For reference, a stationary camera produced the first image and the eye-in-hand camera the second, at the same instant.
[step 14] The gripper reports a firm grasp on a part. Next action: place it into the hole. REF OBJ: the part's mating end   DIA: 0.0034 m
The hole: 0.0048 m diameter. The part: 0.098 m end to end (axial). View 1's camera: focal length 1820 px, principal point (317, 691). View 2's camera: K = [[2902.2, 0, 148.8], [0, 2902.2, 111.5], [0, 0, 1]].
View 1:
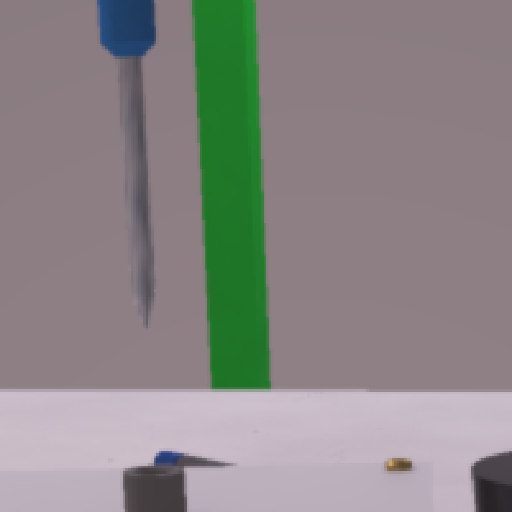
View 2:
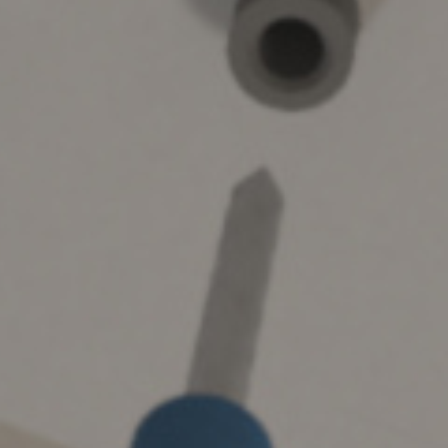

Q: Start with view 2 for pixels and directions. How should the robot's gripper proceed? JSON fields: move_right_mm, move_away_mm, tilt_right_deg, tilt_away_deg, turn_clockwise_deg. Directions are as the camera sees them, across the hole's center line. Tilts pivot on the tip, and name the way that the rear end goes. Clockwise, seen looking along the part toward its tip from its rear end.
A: {"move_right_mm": 0.1, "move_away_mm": -0.4, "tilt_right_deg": 0, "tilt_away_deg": 0, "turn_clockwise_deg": 0}
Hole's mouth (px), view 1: (153, 470)
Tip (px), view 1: (145, 328)
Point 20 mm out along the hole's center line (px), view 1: (145, 331)
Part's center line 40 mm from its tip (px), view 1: (127, 30)
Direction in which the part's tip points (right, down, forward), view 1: [0.03, 0.95, 0.30]
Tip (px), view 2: (263, 169)
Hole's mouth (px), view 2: (290, 52)
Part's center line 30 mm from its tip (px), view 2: (218, 384)
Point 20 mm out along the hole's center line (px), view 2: (266, 162)
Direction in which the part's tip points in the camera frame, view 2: [0.12, -0.37, 0.92]
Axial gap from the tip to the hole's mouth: 20 mm
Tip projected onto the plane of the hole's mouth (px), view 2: (287, 56)
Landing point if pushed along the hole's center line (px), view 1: (154, 470)
